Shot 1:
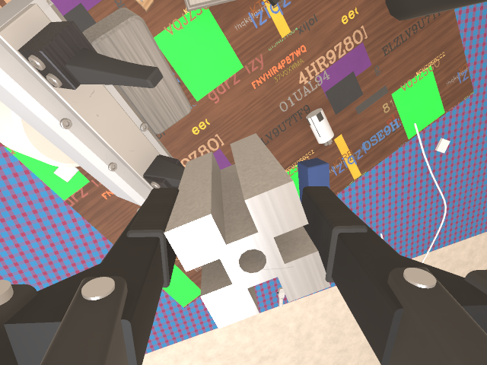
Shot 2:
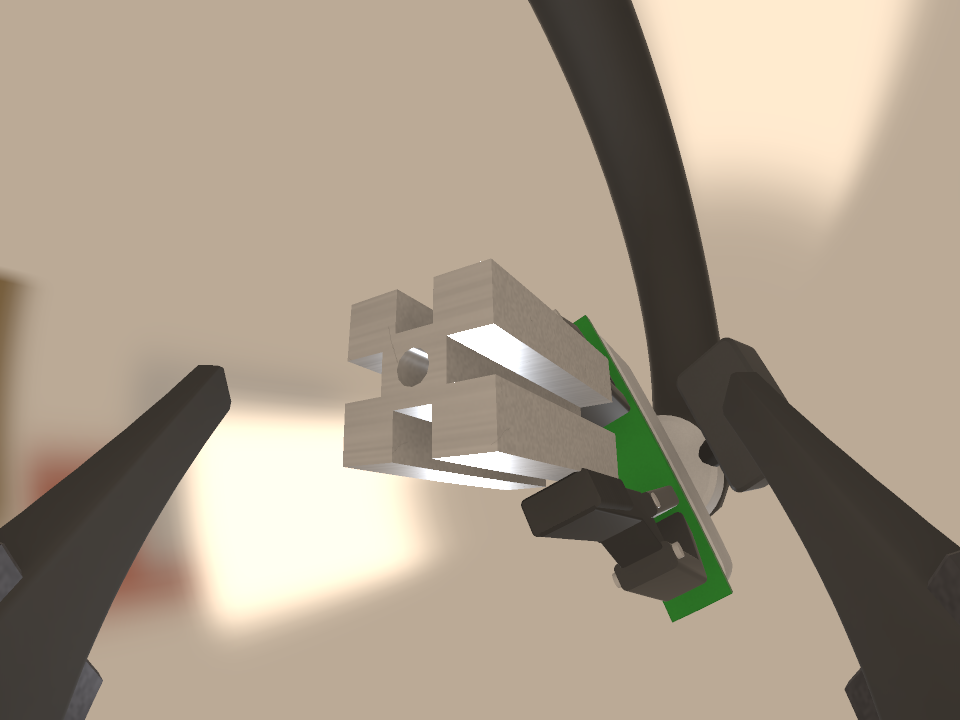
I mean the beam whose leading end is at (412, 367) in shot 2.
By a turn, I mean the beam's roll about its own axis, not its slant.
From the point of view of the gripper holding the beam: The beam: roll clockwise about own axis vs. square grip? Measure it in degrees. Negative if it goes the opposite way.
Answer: -23
